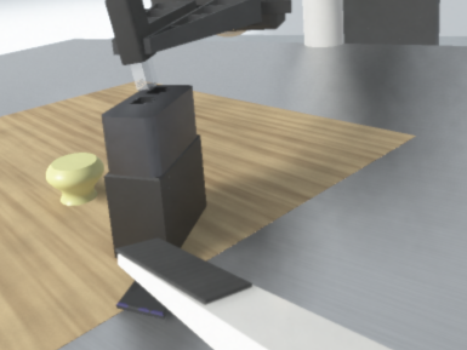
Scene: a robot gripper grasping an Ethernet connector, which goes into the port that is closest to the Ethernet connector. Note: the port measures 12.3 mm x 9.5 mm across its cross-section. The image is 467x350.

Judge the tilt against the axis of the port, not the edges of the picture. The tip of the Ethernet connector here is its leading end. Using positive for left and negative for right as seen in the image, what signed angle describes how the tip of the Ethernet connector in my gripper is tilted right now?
-9°

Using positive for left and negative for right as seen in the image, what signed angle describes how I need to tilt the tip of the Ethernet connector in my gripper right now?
9°

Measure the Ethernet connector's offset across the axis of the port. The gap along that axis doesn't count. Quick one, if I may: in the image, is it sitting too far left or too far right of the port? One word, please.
left
